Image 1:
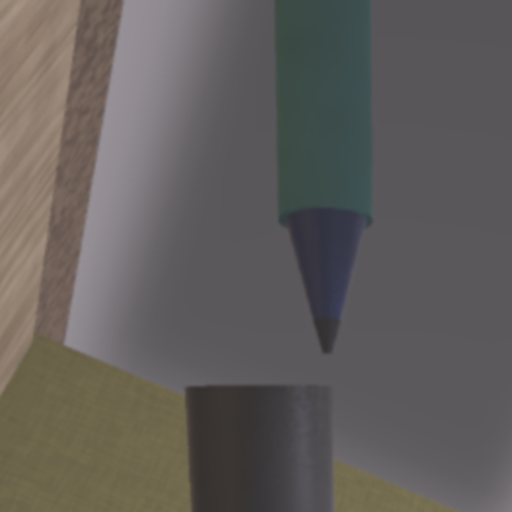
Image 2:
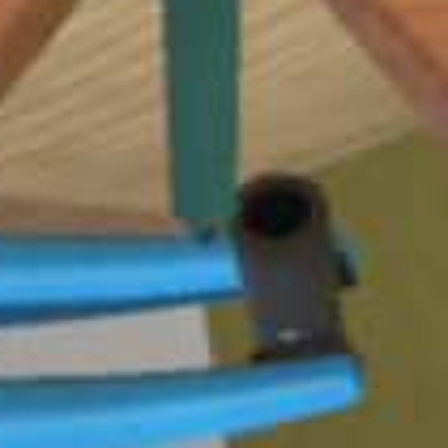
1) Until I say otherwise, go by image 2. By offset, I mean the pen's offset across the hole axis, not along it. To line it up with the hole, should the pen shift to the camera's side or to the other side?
the other side
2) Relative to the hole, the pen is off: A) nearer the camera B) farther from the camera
A
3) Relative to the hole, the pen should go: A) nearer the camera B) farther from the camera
B
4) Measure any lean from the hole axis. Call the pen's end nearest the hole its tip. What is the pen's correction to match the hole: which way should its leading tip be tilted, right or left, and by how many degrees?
Right, 7 degrees
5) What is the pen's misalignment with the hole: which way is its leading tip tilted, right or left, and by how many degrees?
Left, 7 degrees
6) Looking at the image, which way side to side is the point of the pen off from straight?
Left
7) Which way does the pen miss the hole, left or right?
left
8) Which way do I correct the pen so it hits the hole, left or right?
right
